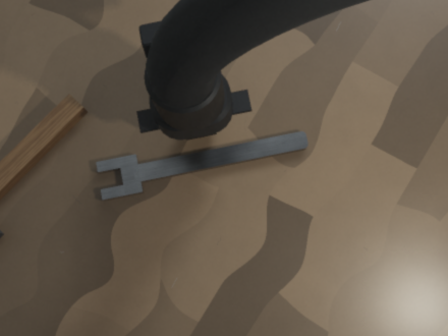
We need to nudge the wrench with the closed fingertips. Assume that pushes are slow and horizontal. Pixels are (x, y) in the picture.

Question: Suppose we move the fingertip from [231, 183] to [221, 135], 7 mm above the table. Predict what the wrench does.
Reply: It slides, and turns counterclockwise by about 20° (seen from above).
